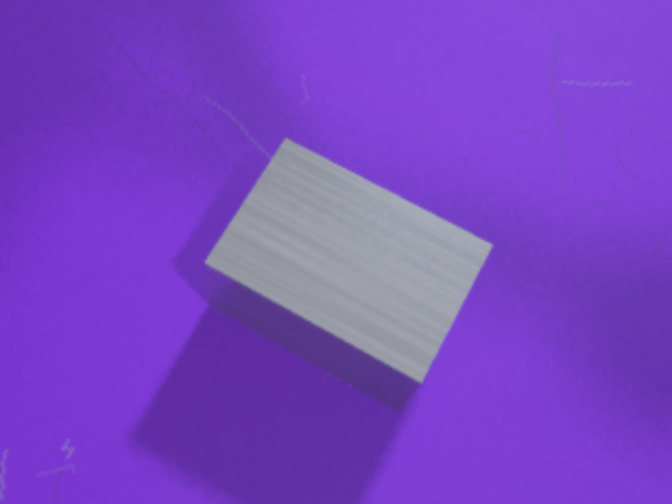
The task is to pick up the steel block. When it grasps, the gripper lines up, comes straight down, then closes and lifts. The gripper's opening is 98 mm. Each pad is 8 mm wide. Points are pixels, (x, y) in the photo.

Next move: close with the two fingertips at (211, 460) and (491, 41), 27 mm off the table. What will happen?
The fingers miss it, and close on air.
